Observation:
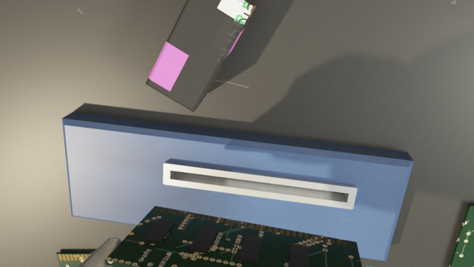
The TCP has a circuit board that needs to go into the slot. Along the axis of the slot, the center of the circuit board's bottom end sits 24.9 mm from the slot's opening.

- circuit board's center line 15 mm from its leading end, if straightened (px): x=247, y=254
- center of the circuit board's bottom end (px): x=251, y=225
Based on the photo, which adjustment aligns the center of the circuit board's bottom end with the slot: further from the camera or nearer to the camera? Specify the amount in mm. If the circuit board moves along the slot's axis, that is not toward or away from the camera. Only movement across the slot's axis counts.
1 mm nearer
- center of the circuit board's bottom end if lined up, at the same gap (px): x=251, y=223
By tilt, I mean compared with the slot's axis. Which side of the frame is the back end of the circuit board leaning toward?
Left
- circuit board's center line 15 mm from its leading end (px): x=243, y=248
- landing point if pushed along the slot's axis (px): x=257, y=187
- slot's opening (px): x=257, y=186
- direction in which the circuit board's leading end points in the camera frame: [0.19, -0.24, 0.95]
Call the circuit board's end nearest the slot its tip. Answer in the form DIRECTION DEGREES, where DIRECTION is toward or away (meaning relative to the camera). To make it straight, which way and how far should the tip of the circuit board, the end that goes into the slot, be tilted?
toward 7
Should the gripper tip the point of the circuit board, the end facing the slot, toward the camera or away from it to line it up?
Toward the camera
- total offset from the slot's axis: 1 mm
